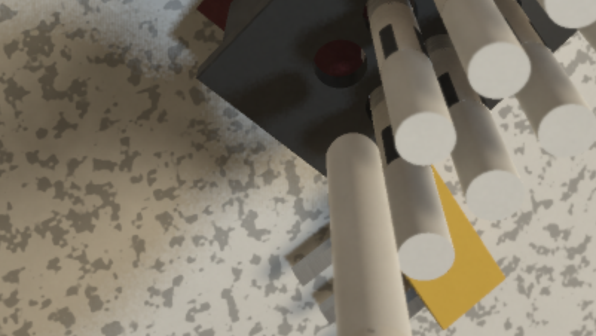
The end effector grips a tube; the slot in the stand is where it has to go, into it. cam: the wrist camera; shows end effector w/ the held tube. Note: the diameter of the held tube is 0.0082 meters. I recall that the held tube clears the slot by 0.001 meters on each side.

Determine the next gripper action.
It's lined up and straight, so slide it straight in.
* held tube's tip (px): (352, 154)
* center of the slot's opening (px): (340, 64)
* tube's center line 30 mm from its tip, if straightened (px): (370, 307)
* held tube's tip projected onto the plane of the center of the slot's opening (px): (342, 65)
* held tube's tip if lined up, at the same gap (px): (350, 152)
